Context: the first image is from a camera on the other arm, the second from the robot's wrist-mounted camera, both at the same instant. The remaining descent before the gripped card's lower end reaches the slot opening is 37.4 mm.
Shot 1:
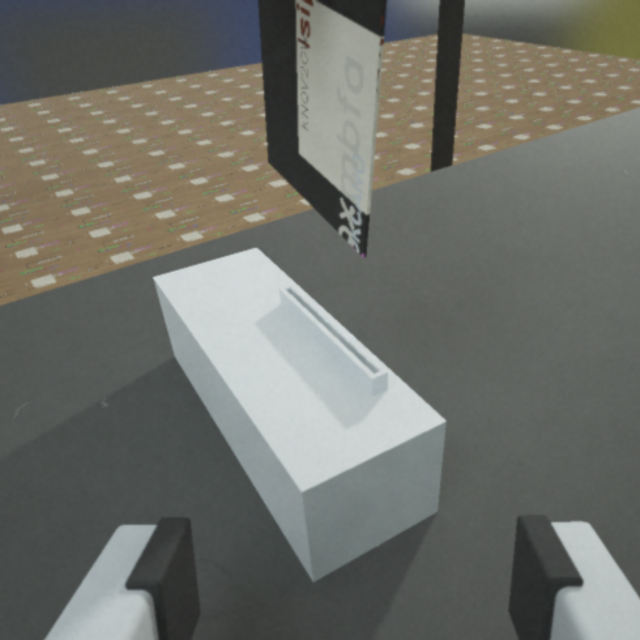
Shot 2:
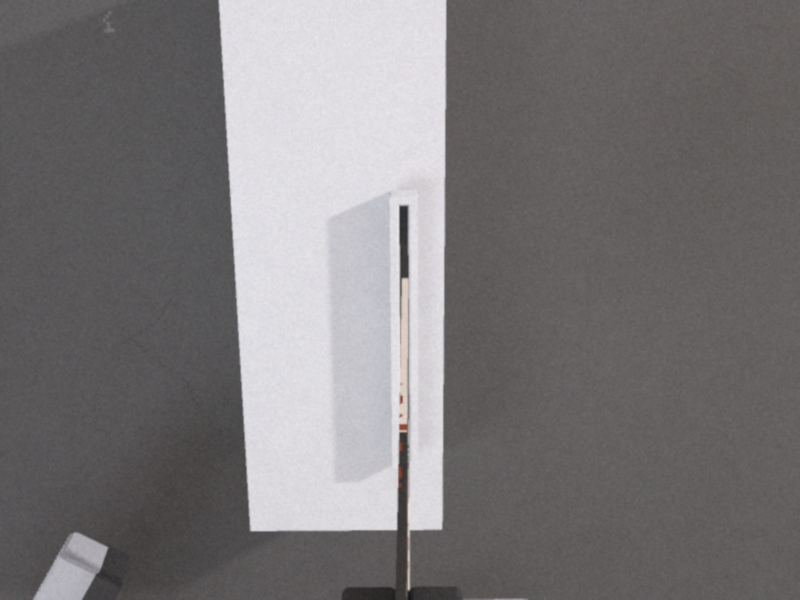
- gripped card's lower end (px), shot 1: (312, 205)
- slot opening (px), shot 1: (327, 325)
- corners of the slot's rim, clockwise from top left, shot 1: (286, 289), (291, 287), (378, 369), (372, 372)
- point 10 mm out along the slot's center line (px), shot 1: (325, 297)
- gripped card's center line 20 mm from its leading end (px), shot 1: (312, 135)
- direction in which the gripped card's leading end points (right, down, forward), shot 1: [-0.05, 0.70, 0.72]
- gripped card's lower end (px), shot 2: (406, 390)
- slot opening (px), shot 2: (404, 338)
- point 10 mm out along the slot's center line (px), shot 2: (404, 356)
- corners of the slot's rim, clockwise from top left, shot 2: (398, 208), (408, 208), (409, 458), (400, 458)
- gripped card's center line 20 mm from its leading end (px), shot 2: (405, 463)
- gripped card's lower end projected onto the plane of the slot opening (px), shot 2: (405, 317)
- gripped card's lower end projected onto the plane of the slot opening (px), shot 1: (321, 318)
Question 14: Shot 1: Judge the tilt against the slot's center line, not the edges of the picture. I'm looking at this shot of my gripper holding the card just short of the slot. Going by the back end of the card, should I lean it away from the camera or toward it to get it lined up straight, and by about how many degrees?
Away from the camera, 9°
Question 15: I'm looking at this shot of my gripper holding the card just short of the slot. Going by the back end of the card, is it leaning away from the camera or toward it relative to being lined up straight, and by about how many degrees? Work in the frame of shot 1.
Toward the camera, 9°
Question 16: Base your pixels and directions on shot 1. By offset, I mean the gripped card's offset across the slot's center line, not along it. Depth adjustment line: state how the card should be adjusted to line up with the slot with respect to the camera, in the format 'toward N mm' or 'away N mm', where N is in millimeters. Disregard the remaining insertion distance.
toward 4 mm
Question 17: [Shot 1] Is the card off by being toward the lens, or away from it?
Away from the lens, 4 mm.
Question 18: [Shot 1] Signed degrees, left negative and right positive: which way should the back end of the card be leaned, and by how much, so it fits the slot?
-4°
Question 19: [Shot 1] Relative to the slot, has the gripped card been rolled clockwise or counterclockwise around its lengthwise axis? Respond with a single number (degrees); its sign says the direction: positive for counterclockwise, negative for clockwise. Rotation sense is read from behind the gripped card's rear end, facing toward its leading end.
0
